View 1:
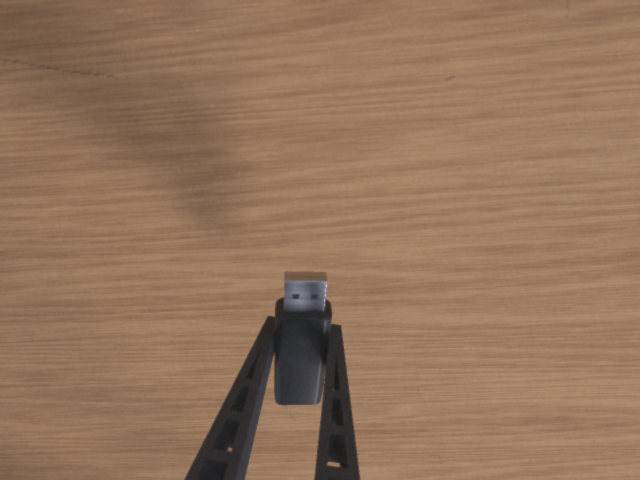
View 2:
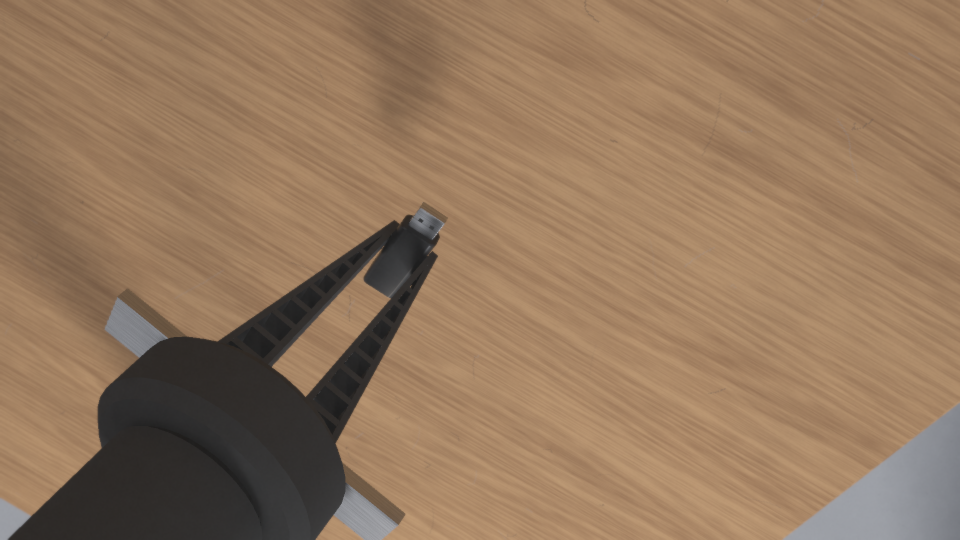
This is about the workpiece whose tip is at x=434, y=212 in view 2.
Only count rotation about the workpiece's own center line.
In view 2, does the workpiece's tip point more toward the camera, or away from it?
toward
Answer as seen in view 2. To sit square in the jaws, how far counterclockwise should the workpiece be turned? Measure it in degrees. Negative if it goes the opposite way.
-9
